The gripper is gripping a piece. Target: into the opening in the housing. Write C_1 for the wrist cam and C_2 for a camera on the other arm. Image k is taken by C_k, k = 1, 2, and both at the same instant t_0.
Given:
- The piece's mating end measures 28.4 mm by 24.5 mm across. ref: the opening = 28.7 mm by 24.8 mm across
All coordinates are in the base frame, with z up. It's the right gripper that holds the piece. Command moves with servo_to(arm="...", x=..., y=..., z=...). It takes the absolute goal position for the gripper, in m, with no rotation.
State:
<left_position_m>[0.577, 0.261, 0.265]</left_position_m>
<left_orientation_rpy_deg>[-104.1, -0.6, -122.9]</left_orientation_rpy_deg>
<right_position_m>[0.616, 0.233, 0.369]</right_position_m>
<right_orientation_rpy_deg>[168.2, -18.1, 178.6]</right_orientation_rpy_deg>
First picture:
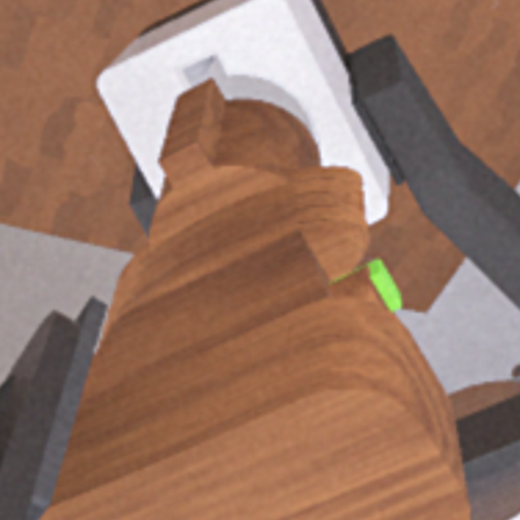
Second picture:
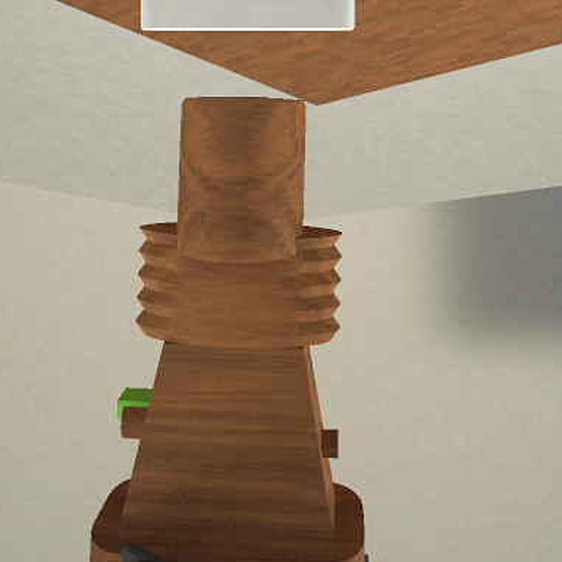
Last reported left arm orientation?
[-104.1, -0.6, -122.9]

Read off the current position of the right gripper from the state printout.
[0.616, 0.233, 0.369]

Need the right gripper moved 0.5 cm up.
servo_to(arm="right", x=0.616, y=0.233, z=0.374)
